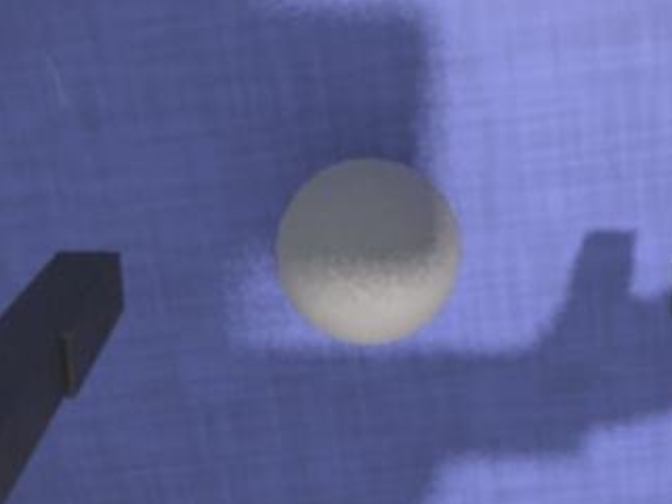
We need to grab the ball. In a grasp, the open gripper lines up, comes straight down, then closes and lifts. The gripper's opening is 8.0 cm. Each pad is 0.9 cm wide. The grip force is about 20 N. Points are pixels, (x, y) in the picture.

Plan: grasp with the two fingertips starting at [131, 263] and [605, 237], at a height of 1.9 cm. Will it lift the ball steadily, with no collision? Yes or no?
Yes
